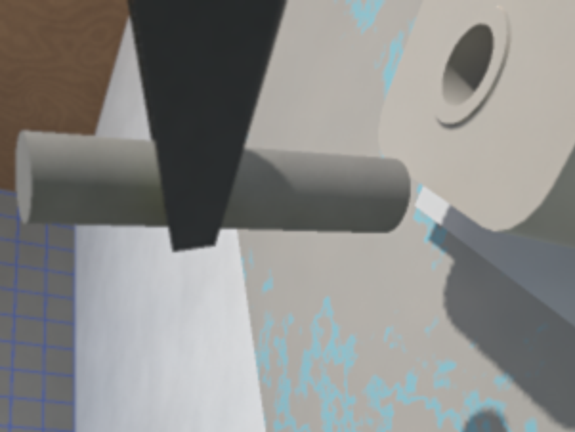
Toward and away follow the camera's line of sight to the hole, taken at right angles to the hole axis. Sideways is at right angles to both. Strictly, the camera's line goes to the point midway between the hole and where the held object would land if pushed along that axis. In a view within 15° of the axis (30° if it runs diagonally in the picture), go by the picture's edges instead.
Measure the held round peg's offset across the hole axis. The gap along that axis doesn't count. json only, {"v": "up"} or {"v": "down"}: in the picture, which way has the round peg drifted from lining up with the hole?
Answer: {"v": "down"}
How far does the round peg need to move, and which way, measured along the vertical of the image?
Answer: 26.6 mm toward the top
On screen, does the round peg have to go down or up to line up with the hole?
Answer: Up
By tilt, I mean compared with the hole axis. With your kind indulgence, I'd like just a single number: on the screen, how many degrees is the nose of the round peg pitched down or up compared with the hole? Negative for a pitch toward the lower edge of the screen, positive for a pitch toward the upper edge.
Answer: +7°
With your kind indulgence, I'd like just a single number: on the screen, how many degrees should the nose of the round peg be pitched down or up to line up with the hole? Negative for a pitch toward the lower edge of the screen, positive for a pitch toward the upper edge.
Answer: -7°
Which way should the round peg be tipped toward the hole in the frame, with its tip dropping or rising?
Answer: dropping
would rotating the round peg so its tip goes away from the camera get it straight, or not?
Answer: no
